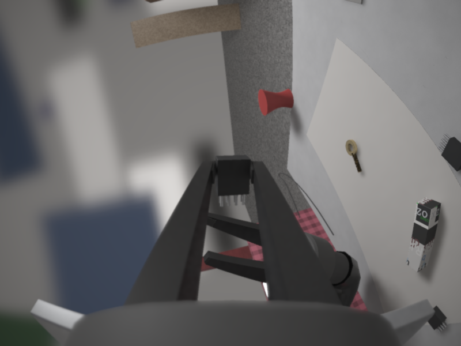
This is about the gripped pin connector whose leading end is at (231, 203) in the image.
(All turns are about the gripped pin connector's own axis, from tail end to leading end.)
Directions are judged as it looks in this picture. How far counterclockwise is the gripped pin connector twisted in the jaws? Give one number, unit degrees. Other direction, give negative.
+11
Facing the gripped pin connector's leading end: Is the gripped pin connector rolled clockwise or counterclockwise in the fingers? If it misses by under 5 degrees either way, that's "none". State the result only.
clockwise
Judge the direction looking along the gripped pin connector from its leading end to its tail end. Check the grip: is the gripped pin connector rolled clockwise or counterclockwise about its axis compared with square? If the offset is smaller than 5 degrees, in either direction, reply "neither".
clockwise
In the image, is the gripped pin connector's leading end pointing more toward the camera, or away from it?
away
